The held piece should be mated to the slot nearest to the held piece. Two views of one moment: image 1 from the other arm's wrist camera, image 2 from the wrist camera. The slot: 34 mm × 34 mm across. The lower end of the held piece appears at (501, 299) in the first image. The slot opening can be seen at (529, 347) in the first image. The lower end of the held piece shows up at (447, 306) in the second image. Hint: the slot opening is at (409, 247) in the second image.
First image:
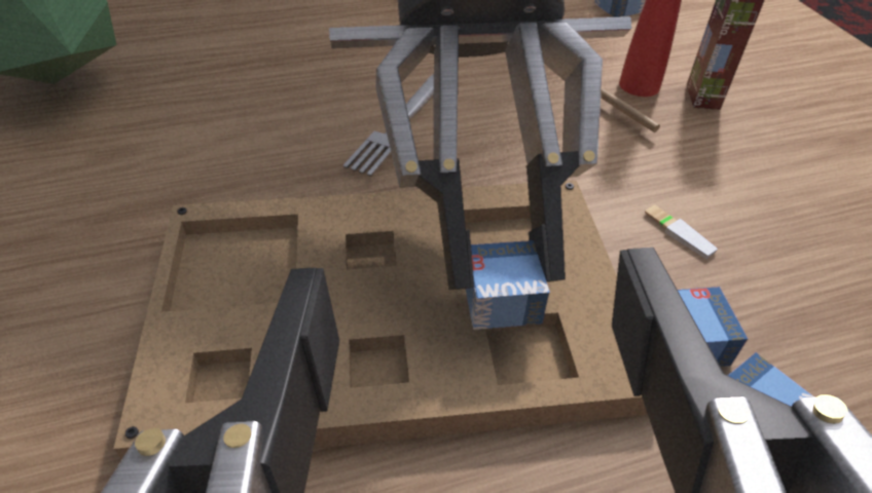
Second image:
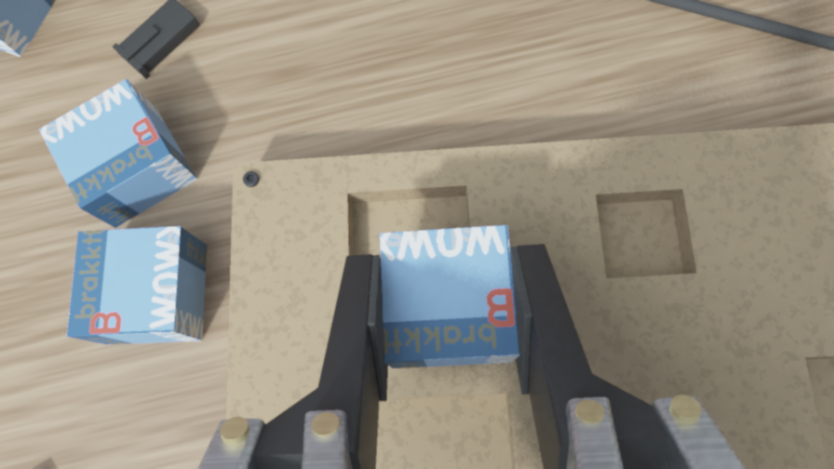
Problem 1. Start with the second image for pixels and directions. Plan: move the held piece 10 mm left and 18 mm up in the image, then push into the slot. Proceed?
Yes. It's already straight, so go ahead.
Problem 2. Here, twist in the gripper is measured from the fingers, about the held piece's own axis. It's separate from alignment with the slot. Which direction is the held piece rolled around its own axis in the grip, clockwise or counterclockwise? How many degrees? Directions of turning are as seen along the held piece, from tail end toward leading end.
0.0°
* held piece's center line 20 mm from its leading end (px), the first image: (506, 268)
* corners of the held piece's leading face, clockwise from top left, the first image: (462, 276), (527, 272), (542, 323), (473, 329)
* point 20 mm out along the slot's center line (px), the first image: (535, 318)
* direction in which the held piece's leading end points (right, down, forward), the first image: [-0.02, 0.70, 0.72]
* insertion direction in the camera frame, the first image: [-0.02, 0.70, 0.72]
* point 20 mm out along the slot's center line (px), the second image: (404, 226)
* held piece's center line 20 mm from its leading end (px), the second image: (447, 292)
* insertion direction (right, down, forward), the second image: [0.06, 0.26, 0.96]
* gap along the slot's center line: 10 mm
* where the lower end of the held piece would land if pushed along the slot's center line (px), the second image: (448, 312)
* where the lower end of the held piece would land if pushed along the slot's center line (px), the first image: (499, 314)
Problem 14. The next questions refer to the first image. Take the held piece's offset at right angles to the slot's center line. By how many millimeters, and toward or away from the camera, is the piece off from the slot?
14 mm away from the camera.
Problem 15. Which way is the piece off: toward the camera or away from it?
Away from the camera, 14 mm.
